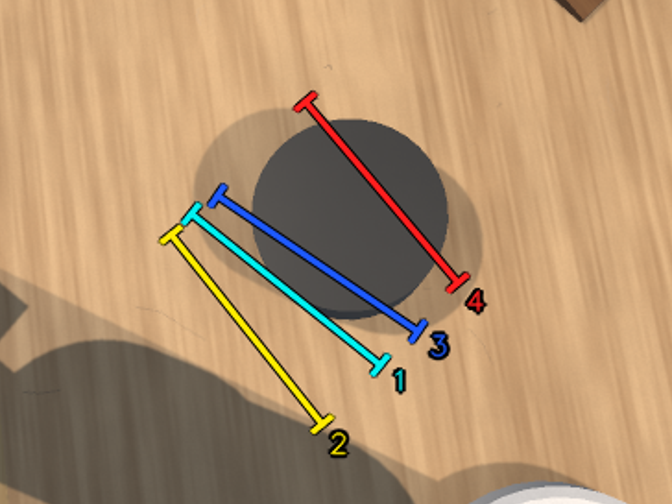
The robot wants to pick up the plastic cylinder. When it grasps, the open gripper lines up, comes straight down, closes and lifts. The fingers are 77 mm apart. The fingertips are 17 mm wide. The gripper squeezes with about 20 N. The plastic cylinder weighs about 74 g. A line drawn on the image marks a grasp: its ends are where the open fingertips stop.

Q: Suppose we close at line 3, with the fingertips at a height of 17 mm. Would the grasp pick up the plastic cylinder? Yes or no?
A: Yes
